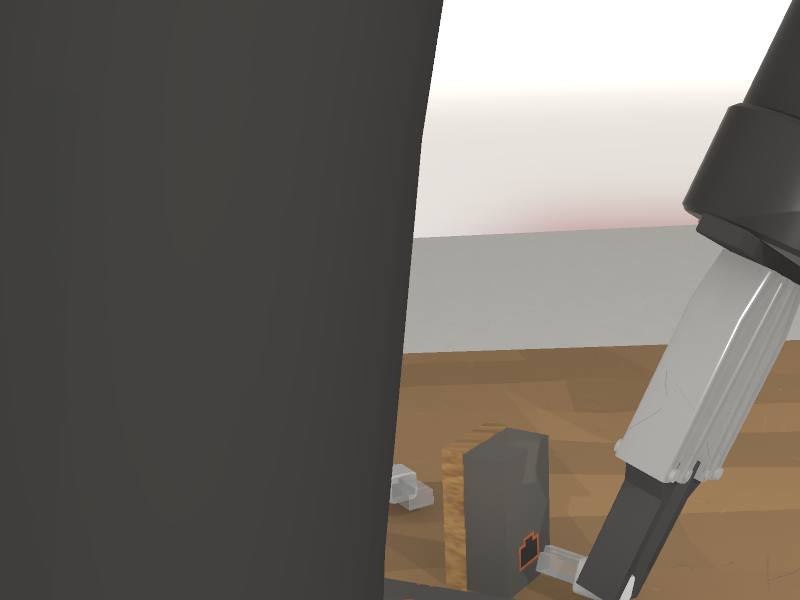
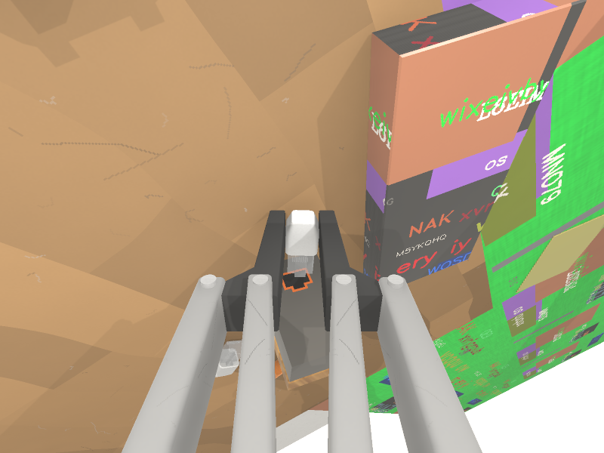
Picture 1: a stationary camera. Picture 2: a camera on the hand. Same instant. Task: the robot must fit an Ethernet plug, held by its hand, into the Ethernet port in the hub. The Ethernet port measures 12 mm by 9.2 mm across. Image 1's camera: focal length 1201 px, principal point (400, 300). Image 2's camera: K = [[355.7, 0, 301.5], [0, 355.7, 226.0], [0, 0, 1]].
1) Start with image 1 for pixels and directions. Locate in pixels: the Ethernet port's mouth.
(529, 552)

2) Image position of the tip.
(544, 560)

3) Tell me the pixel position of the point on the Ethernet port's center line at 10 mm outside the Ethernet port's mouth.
(553, 558)

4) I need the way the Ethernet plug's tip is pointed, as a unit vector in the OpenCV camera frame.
[-0.82, -0.19, 0.54]

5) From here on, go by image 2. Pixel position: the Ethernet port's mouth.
(295, 278)

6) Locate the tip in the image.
(299, 268)

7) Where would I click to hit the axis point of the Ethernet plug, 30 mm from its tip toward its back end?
(302, 220)

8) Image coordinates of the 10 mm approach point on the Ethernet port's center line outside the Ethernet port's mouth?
(297, 266)

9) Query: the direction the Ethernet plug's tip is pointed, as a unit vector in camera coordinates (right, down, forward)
[-0.04, 0.73, 0.68]

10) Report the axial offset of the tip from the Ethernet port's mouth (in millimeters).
7 mm

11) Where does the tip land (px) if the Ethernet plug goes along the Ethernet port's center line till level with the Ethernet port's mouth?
(298, 276)

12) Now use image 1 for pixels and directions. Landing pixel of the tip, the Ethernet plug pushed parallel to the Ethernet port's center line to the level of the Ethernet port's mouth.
(526, 555)

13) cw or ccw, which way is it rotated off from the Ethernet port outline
cw

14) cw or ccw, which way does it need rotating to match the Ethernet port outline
ccw

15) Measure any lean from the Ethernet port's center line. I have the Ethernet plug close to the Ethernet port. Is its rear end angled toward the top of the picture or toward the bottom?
Bottom

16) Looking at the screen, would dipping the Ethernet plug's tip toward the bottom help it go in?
Yes

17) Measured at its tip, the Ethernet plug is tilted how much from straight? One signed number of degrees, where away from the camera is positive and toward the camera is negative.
-2°

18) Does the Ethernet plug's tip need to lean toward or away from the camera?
It needs to lean away from the camera.

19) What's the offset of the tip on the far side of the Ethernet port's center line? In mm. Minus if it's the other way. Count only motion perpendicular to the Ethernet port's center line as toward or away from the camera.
-1

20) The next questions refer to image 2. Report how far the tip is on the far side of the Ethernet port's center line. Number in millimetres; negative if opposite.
1

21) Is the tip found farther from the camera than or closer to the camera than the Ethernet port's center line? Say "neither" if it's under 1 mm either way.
farther
